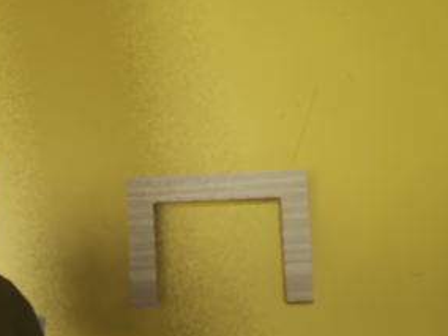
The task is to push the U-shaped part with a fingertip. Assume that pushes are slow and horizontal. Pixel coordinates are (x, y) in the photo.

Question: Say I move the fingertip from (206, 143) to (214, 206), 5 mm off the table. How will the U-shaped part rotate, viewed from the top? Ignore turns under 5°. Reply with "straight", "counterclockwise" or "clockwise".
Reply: straight

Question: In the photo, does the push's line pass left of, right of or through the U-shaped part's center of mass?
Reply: Through it

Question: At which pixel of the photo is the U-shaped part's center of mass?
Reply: (217, 222)

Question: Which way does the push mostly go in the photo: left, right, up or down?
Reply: down
